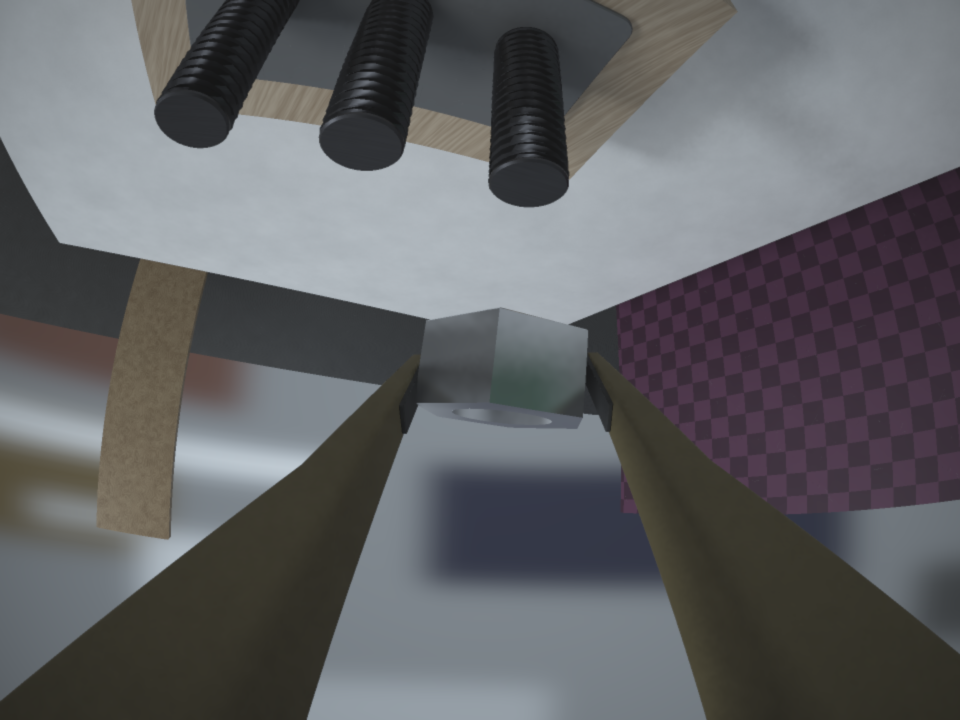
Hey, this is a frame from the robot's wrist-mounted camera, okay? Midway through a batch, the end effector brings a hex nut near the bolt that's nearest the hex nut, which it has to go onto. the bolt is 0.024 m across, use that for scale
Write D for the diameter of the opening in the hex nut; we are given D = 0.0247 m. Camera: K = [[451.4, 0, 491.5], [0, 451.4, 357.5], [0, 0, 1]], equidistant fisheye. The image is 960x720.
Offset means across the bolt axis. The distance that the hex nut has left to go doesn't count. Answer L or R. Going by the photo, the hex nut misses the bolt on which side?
L
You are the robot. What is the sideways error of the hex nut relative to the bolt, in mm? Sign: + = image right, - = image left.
-4.7 mm
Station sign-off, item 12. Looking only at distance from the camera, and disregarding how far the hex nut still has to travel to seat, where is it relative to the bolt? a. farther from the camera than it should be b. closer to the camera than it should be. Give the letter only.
a
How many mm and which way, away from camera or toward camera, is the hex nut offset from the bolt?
5.3 mm away from the camera.
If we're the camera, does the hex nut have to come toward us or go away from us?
toward us
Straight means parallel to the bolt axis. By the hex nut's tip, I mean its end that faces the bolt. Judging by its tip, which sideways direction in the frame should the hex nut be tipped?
Left
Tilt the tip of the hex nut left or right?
Left
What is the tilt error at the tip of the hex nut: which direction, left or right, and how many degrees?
Right, 4°
